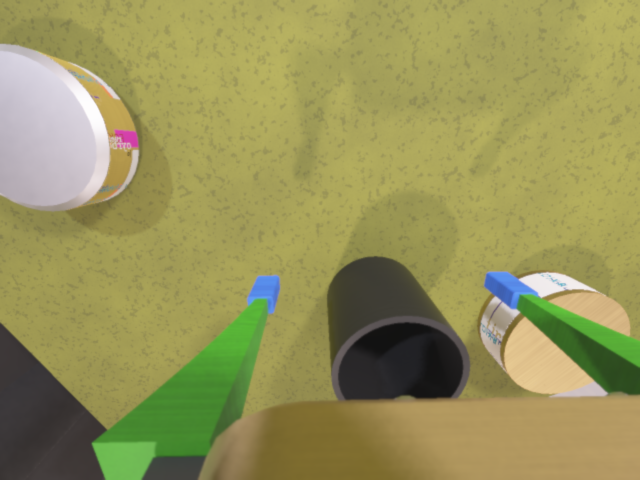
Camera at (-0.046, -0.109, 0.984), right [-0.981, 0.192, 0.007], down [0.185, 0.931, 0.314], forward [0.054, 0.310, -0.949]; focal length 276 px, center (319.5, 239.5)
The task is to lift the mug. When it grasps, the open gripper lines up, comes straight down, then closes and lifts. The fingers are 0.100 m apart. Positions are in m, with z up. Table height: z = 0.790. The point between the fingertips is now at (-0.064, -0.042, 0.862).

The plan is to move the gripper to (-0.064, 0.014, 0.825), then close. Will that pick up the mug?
Yes.

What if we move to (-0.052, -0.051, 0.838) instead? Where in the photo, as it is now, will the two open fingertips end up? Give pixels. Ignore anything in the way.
(260, 254) and (438, 251)

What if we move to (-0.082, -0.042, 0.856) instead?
(315, 271) and (512, 267)

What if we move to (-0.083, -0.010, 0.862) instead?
(329, 331) and (521, 328)

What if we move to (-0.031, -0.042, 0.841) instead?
(226, 276) and (402, 273)
